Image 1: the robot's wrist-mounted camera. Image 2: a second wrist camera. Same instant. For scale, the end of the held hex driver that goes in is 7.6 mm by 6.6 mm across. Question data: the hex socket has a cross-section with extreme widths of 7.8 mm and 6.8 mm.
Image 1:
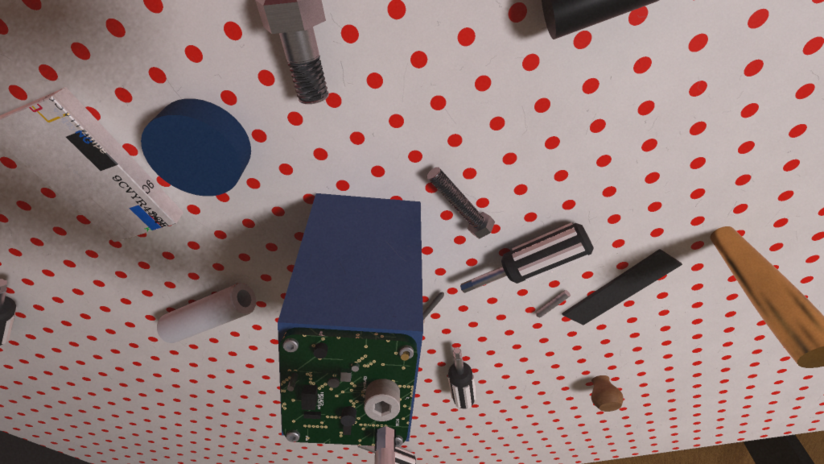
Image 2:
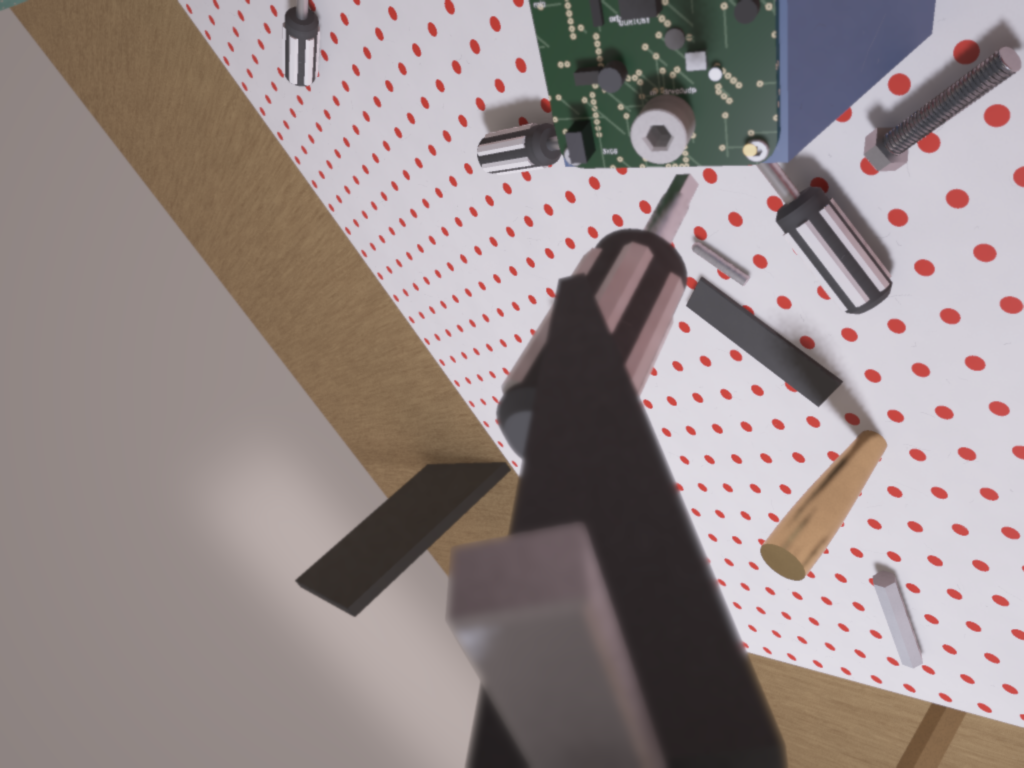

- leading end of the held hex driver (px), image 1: (385, 431)
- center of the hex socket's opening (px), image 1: (382, 408)
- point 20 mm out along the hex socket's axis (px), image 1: (380, 446)
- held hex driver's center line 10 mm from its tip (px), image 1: (385, 454)
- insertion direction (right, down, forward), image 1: [-0.02, -0.39, 0.92]
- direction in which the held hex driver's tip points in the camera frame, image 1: [-0.03, -0.39, 0.92]
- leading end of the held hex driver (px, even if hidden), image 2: (685, 184)
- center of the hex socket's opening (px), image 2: (657, 137)
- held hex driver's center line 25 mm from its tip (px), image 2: (657, 236)
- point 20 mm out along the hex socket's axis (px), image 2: (636, 170)
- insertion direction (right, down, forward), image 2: [0.41, -0.66, 0.63]
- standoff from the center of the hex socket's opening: 0.0251 m
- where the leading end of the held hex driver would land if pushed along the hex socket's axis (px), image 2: (709, 140)
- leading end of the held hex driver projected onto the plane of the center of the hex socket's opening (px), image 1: (387, 384)
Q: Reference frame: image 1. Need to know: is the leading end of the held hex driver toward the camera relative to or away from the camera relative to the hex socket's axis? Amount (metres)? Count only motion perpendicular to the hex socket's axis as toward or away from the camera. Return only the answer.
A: 0.0147 m toward
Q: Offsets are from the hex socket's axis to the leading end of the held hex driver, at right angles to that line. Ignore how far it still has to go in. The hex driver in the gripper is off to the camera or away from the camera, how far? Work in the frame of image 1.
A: To the camera, 14.7 mm.
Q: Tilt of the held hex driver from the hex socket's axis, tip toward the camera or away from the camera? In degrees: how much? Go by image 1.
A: 0 degrees
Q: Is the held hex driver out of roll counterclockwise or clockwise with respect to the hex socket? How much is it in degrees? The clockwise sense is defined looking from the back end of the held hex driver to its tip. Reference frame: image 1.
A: 3 degrees counterclockwise
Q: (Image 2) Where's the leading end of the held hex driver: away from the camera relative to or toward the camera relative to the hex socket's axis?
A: toward
